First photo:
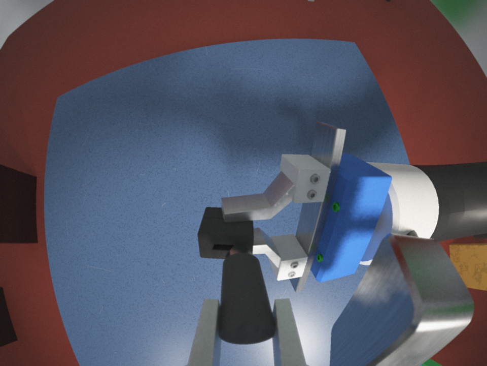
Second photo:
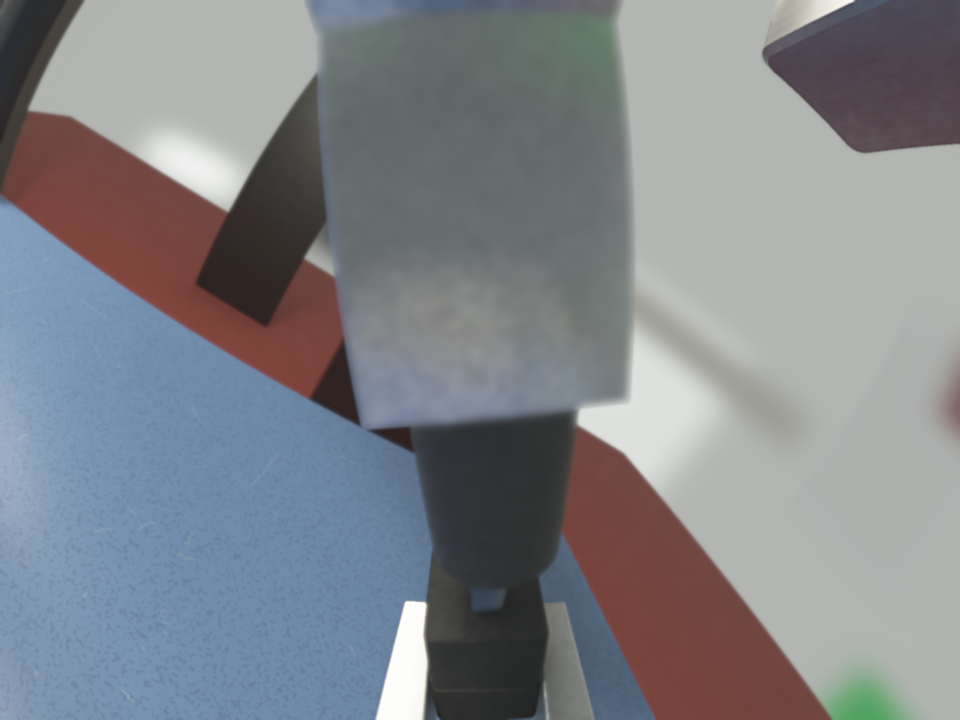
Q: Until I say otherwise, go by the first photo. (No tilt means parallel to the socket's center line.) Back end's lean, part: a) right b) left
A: a
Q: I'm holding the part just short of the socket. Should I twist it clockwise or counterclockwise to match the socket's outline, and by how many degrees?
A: Counterclockwise, 14 degrees.
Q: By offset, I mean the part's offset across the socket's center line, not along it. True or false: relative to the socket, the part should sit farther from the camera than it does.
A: True
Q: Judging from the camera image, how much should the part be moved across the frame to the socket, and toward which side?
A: 6.3 mm toward the left
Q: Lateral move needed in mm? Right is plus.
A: -6.3 mm
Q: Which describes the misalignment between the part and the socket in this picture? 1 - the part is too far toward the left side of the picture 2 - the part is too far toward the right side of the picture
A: 2
